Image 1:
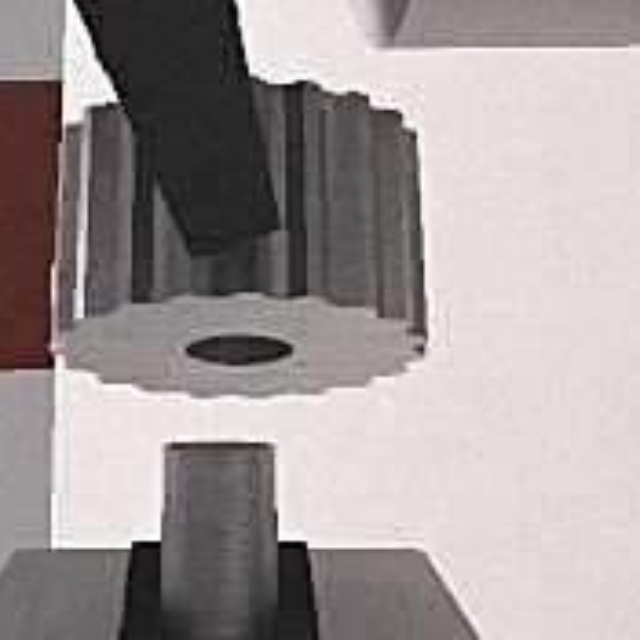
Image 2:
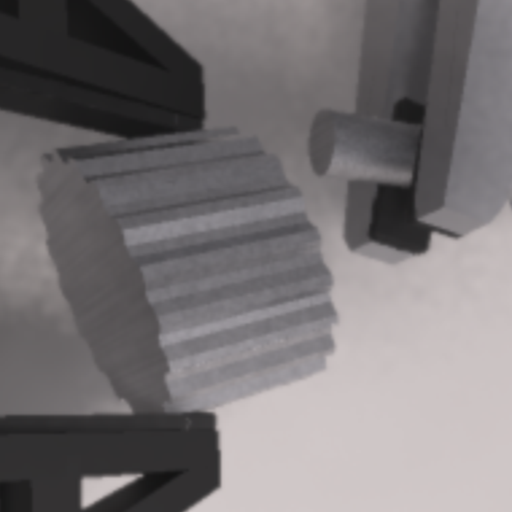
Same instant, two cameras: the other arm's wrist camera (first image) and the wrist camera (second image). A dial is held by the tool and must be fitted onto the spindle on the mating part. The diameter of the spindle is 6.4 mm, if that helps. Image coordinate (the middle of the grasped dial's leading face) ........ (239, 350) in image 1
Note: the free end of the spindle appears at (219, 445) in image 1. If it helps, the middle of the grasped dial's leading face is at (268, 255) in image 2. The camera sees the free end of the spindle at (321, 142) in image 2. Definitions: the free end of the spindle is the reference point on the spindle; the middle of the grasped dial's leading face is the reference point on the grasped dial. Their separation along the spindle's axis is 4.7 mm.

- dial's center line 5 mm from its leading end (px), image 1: (239, 270)
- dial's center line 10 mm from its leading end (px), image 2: (146, 283)
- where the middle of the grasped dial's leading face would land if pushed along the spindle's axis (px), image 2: (322, 259)
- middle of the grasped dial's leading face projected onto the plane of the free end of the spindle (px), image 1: (239, 430)
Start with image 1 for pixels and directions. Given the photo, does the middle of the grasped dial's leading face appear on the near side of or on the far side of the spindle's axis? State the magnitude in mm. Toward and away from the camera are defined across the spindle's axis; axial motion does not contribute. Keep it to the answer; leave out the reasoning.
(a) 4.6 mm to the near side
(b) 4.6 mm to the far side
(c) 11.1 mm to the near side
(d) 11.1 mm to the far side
d
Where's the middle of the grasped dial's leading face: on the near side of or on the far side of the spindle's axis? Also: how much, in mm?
far side, 11.1 mm
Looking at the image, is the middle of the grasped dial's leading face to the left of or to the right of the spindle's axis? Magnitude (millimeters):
right, 1.2 mm
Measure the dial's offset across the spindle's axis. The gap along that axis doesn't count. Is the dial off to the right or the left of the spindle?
It's off to the right.
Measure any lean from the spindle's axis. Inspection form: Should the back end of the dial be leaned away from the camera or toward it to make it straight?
The back end should be leaned 18° toward the camera.
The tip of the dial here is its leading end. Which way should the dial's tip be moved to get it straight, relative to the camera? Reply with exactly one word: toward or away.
away
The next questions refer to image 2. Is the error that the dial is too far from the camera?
No
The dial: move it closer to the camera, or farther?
Farther
